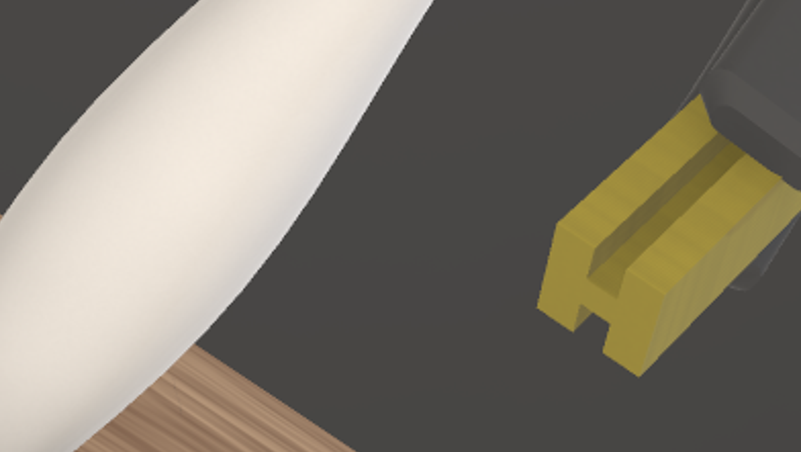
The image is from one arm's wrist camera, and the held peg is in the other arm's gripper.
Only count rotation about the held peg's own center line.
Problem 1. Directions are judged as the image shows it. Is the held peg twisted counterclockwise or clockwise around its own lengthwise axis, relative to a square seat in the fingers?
counterclockwise

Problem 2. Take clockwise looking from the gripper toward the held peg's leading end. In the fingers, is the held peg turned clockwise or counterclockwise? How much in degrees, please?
16° clockwise

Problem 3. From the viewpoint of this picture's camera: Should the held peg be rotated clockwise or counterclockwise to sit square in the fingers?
clockwise

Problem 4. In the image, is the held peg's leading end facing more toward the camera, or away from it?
toward
